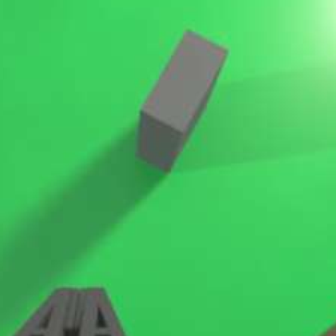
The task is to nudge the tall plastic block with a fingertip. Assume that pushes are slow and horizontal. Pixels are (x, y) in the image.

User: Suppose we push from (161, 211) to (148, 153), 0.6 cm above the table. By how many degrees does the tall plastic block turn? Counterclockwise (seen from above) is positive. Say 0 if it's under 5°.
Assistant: -13
